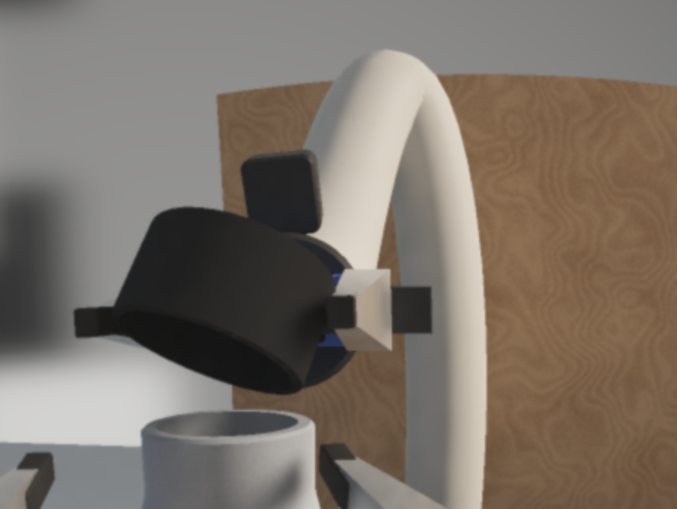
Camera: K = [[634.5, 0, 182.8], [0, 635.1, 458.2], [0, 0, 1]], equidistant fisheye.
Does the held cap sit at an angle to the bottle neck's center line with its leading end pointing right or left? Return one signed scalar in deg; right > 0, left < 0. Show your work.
Leading end at [205, 353]
20 mm back along its center line: [232, 284]
If it were straight, that would be at [201, 274]
The difference has a component of 31.4 px right
At about 3.95 px/mm, that's 31.4 / 3.95 = 7.9 mm
Its back end leans asin(7.9 / 20) = 23° that way, so its leading end points left
Final answer: -23
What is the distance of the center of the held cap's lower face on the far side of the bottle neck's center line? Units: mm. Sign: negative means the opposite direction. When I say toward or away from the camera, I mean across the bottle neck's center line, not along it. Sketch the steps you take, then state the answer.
Leading end at [205, 353], bottle neck at [227, 422]
Gap along the axis ≈ 18.3 mm
Pushed straight on, it lands at [208, 425]
Its miss has a component of 2.0 px toward the camera
Scale that way ≈ 0.68 px/mm
Offset = 2.0 / 0.68 = 2.9 mm
Final answer: -2.9
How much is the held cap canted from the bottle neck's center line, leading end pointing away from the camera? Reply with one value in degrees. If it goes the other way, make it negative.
-19
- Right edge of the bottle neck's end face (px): [309, 419]
